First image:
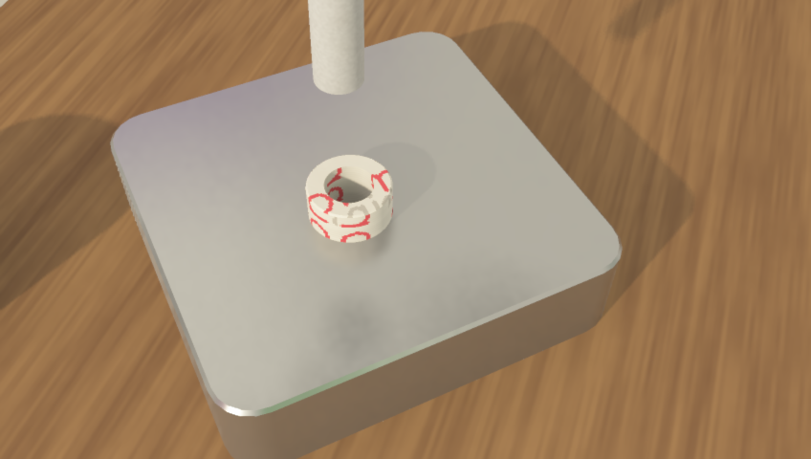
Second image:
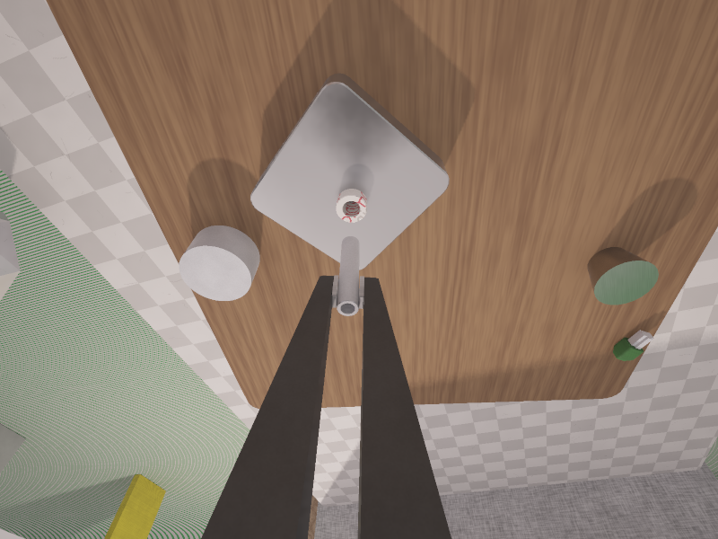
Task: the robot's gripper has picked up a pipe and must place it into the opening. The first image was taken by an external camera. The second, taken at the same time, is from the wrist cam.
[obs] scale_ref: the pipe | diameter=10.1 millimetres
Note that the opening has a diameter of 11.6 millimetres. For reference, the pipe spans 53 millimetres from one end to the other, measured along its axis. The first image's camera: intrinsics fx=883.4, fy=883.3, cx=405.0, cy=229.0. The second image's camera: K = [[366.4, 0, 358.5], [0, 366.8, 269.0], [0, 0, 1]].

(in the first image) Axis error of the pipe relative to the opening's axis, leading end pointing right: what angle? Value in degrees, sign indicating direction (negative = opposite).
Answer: -1

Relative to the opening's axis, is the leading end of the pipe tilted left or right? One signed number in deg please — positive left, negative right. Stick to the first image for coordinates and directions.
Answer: 1

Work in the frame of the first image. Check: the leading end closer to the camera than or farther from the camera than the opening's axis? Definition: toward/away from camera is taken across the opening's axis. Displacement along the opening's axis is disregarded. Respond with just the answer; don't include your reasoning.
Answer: Closer
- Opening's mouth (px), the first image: (349, 184)
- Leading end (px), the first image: (338, 77)
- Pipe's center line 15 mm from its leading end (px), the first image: (336, 14)
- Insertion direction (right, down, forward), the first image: [-0.01, 0.65, 0.76]
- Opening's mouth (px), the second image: (351, 209)
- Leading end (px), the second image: (350, 243)
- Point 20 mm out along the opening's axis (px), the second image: (350, 225)
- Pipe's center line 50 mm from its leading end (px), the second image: (348, 304)
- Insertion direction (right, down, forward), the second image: [0.02, -0.62, 0.79]
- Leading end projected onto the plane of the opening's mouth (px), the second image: (352, 213)
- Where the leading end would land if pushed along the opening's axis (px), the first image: (345, 195)
